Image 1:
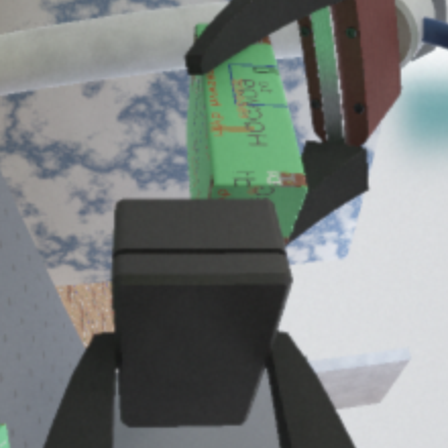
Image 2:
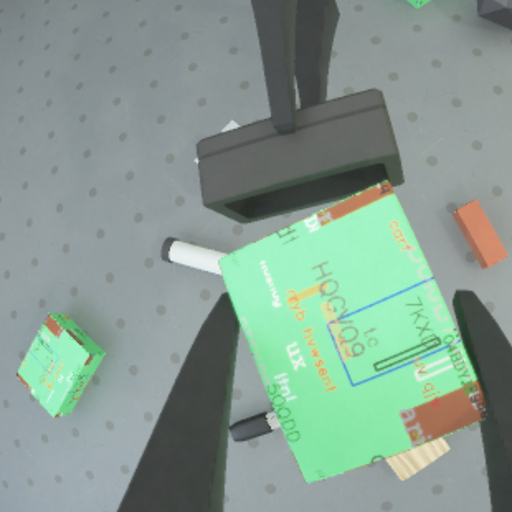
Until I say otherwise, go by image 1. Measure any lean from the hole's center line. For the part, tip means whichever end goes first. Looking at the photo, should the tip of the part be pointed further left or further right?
It should be pointed further right.

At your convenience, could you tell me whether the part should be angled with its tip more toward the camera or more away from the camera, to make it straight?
Toward

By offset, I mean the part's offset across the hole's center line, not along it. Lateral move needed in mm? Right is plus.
-17.3 mm

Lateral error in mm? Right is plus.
17.3 mm
